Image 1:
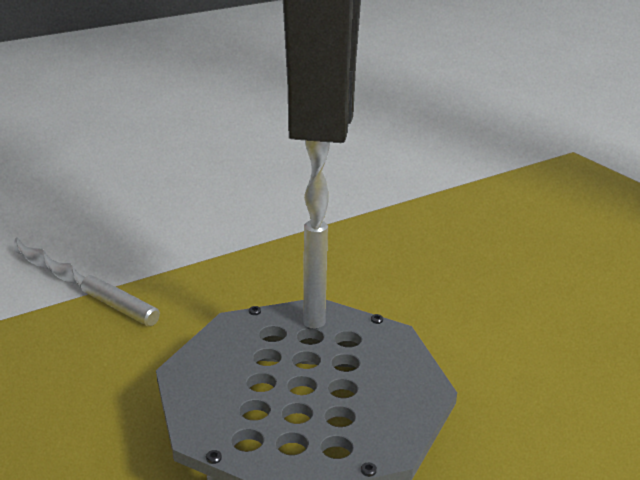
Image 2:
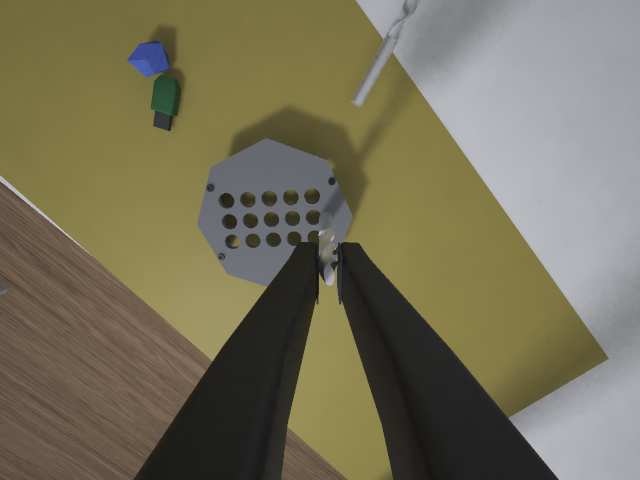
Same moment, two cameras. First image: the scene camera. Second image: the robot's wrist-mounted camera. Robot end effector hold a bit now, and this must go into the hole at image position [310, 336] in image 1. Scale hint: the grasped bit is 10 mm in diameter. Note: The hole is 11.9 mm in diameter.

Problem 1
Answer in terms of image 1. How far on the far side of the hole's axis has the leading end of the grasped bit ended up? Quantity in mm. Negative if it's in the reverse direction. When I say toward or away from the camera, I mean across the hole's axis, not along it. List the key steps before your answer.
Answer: Image 1: leading end at (314, 323), hole at (310, 336)
Image 2: leading end at (325, 217), hole at (313, 217)
Let g be the gap along the axis, d the offset away from image 1's camera, and s the offset to the right in image 1
s ≈ 1.6 mm
In image 1 it looks 5.6 mm out along the axis: 0.8 g + 0.6 d = 5.6
In image 2 it looks 9.3 mm across the axis (right is positive): 0.97 d + 0.26 s = 9.3
Solving: g = 0.1 mm, d = 9.2 mm
Answer: 9.2
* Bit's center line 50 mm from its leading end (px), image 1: (315, 225)
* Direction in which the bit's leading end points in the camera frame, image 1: [-0.02, 0.87, 0.50]
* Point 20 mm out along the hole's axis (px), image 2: (312, 223)
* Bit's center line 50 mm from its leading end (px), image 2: (326, 235)
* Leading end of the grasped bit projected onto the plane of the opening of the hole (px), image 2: (325, 217)
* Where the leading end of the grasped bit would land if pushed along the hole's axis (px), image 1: (314, 323)
